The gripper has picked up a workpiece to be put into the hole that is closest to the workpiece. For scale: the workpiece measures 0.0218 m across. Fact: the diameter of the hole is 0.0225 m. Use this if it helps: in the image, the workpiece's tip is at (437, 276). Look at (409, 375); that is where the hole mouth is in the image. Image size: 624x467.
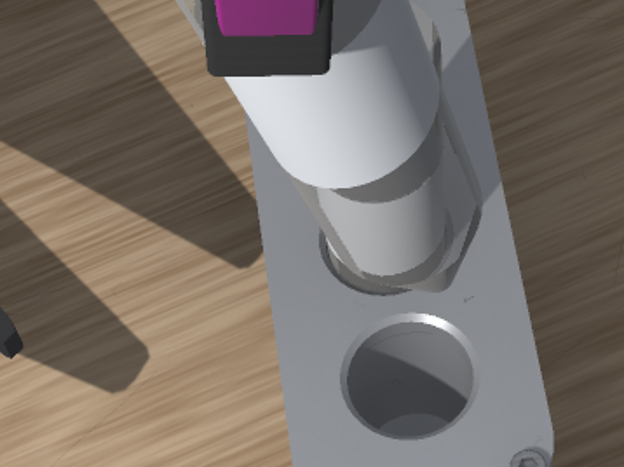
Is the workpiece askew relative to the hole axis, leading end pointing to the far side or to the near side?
far side

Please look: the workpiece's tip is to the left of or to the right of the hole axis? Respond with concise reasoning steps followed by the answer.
Leading end at (437, 276), hole at (409, 375)
Gap along the axis ≈ 33.9 mm
Pushed straight in, it lands at (440, 373)
Its miss has a component of 30.8 px right
Scale that way ≈ 5.68 px/mm
Offset = 30.8 / 5.68 = 5.4 mm
=> right

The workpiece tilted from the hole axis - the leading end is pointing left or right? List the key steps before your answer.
Leading end at (437, 276)
50 mm back along its center line: (342, 89)
If it were straight, that would be at (429, 62)
The difference has a component of 88.6 px left
At about 8.47 px/mm, that's 88.6 / 8.47 = 10.5 mm
Its back end leans asin(10.5 / 50) = 12° that way, so its leading end points right
=> right
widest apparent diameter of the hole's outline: 127 px
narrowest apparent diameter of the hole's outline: 114 px
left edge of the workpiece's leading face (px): (419, 279)
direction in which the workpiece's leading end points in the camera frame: [0.32, 0.26, 0.91]
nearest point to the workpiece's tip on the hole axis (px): (401, 279)
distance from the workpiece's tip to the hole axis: 5.4 mm
